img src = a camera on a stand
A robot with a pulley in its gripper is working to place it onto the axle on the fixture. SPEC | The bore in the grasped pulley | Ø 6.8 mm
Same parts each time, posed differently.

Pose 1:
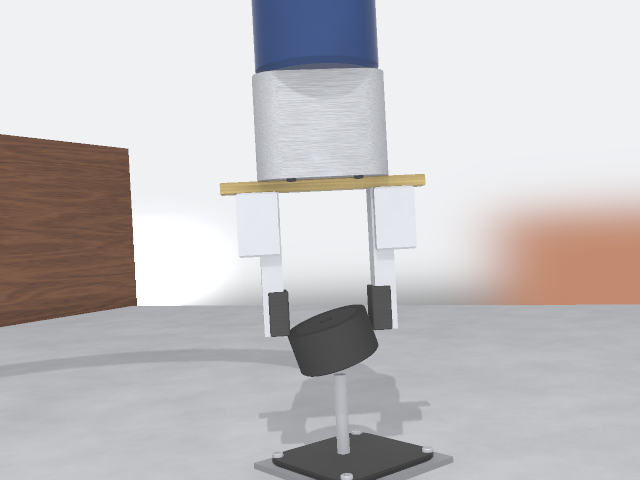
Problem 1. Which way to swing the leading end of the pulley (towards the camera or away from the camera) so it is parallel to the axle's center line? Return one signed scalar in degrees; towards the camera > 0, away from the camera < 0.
6.5
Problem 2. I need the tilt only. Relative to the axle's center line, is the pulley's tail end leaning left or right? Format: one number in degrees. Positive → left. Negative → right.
16.8

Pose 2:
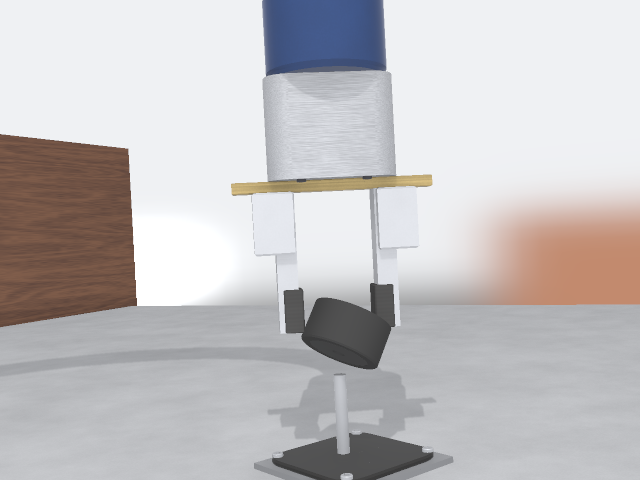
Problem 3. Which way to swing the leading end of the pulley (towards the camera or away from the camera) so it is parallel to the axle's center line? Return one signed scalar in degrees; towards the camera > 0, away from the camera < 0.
-22.1
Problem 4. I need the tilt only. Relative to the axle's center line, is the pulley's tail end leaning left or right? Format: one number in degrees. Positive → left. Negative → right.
-23.9

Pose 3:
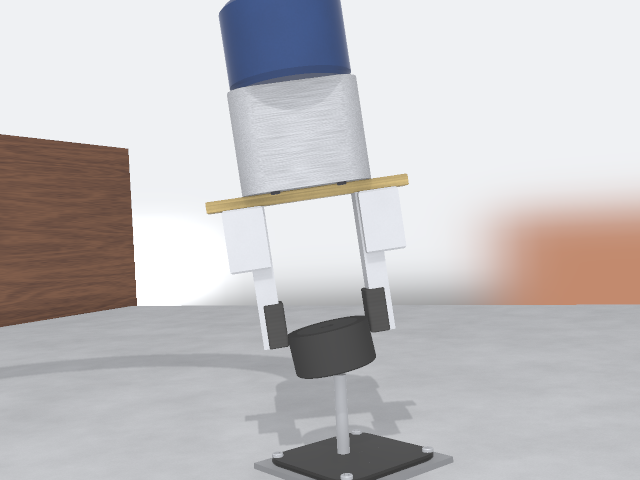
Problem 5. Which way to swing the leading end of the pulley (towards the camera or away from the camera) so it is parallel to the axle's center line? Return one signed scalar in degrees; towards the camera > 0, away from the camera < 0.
1.2
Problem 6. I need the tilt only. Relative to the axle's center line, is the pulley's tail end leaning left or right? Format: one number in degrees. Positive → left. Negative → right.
10.3

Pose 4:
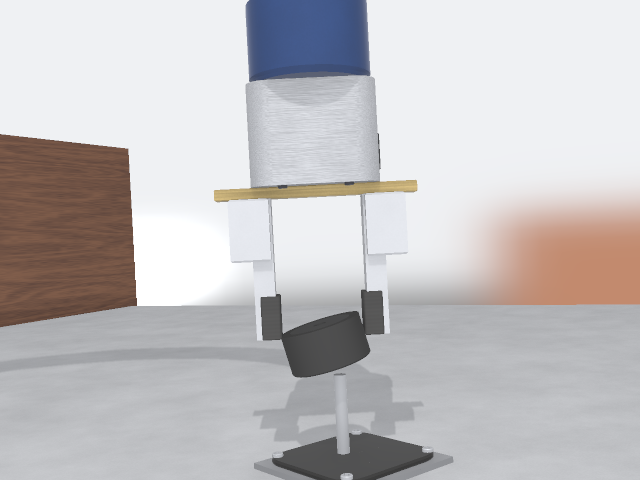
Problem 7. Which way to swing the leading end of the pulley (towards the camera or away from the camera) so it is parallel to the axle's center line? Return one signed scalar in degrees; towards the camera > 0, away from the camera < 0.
1.0
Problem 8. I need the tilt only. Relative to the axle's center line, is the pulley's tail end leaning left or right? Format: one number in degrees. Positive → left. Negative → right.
14.4

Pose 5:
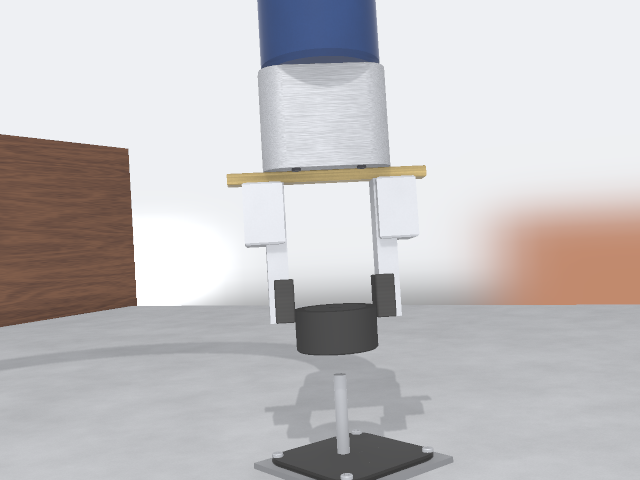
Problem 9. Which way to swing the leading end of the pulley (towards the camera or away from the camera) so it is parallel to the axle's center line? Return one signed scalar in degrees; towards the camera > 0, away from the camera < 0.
0.1
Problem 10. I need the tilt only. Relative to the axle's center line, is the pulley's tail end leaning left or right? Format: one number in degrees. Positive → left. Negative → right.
0.3

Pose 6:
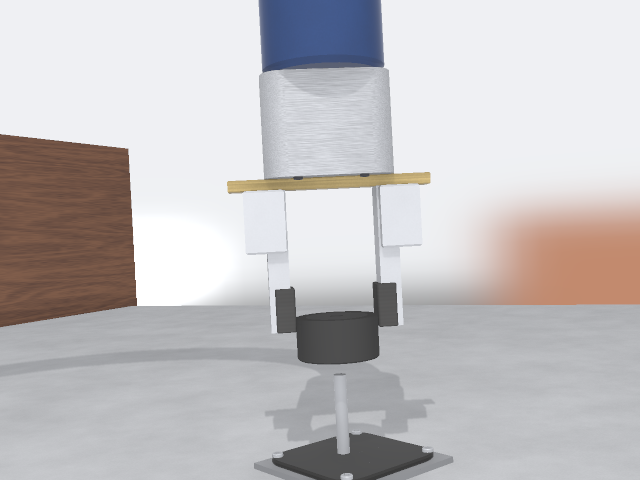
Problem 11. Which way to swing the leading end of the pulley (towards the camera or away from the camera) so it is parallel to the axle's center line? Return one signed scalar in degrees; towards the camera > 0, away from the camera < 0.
0.0
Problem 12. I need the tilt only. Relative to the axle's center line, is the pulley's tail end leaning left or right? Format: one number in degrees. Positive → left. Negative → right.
0.0
